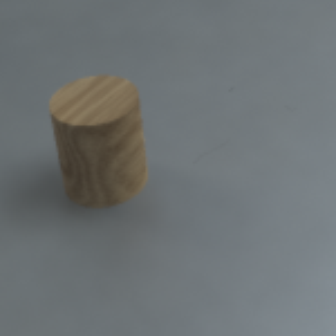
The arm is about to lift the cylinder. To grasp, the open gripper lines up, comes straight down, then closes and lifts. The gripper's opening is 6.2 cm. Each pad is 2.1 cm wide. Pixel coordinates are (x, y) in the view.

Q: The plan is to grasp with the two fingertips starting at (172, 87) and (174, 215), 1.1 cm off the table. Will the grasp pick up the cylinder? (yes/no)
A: no
